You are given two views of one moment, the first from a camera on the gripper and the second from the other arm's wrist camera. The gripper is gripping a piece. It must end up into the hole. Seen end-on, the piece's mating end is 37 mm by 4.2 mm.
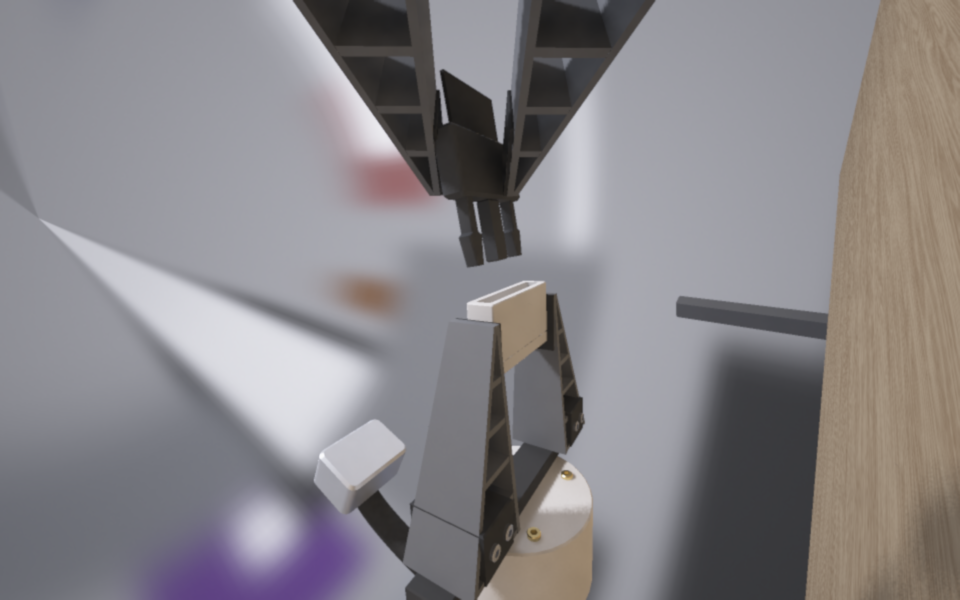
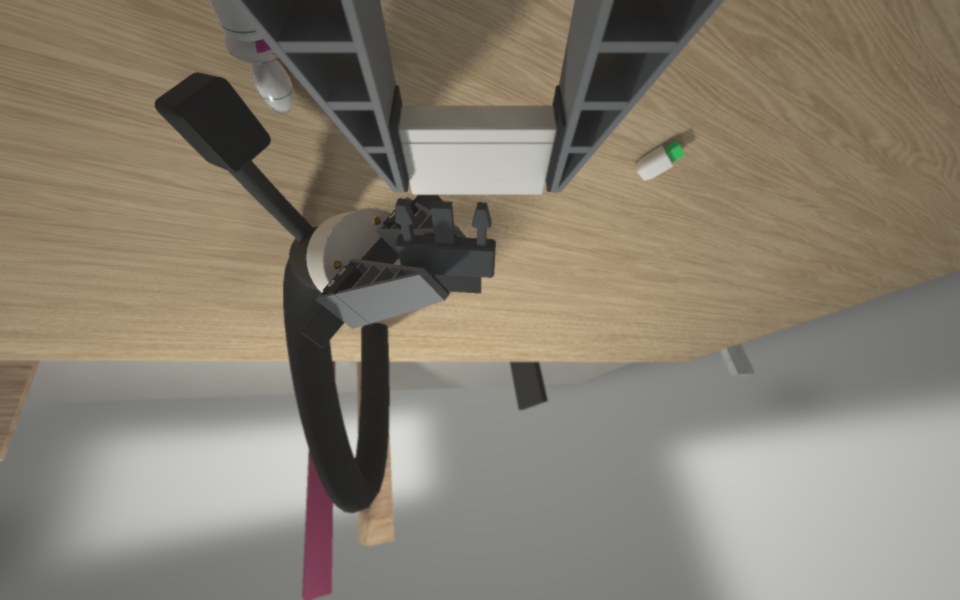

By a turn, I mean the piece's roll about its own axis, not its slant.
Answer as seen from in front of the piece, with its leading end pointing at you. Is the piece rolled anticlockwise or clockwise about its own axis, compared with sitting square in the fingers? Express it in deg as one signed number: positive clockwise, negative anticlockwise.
-28.7
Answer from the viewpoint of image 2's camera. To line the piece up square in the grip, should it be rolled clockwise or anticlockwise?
Clockwise
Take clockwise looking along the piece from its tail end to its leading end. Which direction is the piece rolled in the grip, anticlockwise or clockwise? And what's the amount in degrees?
28.7° clockwise
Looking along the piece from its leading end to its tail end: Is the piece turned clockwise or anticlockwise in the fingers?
Anticlockwise
